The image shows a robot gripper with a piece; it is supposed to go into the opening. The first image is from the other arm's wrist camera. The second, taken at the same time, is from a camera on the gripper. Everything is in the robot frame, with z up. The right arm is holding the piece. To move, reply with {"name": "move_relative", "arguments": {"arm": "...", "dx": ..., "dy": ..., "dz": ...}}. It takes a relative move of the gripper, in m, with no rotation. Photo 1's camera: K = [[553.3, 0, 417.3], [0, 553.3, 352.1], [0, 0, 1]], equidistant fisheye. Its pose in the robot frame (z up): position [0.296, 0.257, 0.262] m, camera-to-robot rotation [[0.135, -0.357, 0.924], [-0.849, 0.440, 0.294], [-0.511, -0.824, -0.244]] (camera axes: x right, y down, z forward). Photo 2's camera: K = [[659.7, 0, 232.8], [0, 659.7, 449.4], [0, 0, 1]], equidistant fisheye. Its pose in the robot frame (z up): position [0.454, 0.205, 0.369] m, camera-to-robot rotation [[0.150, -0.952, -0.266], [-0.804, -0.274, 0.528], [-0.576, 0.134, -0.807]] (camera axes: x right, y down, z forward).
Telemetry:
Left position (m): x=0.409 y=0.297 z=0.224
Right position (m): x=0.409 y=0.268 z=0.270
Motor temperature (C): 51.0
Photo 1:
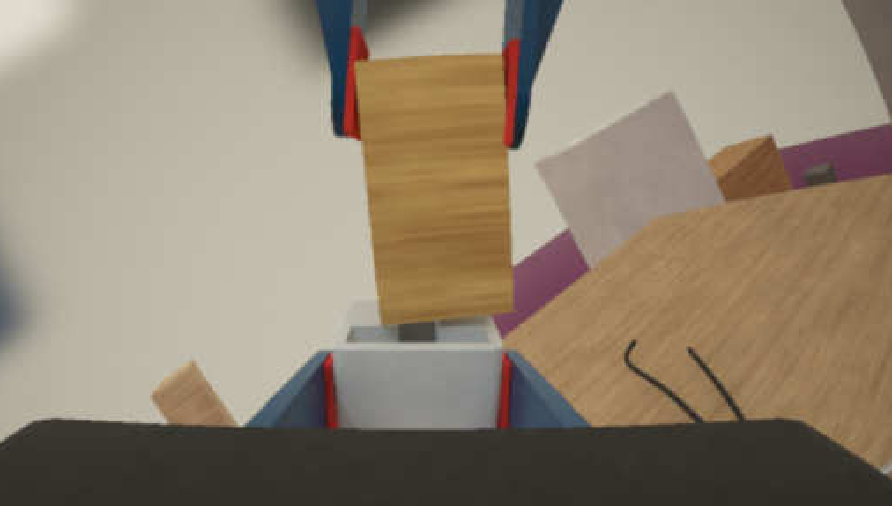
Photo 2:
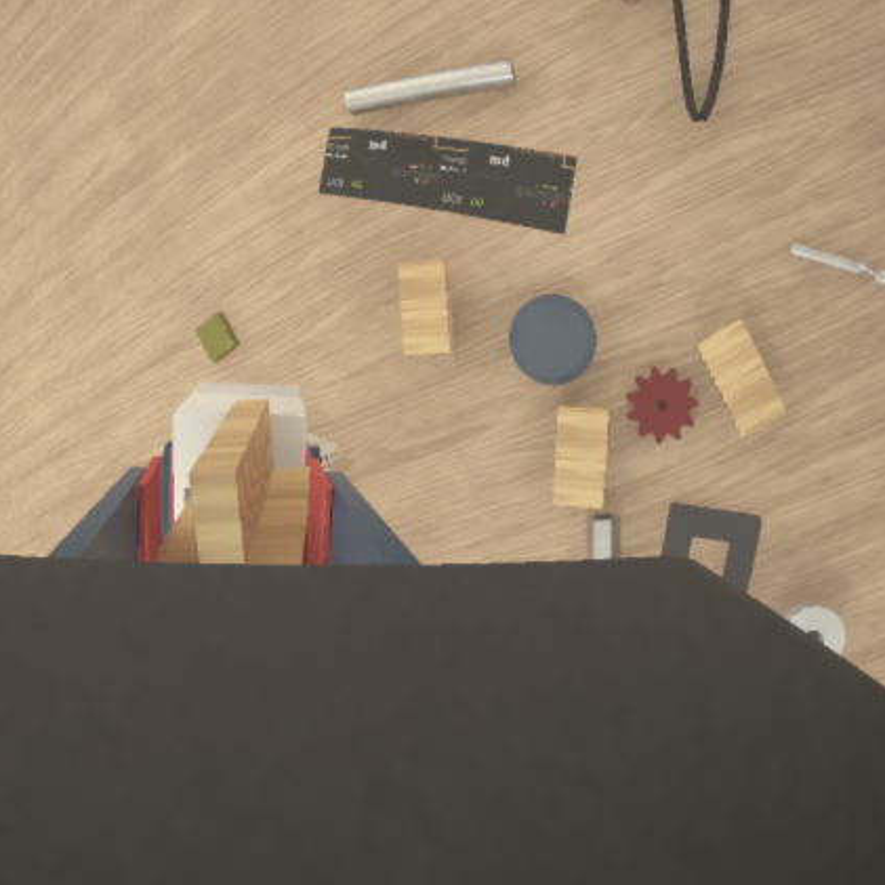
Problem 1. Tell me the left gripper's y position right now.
0.297

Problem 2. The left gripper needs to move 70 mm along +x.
{"name": "move_relative", "arguments": {"arm": "left", "dx": 0.070, "dy": 0.000, "dz": 0.000}}
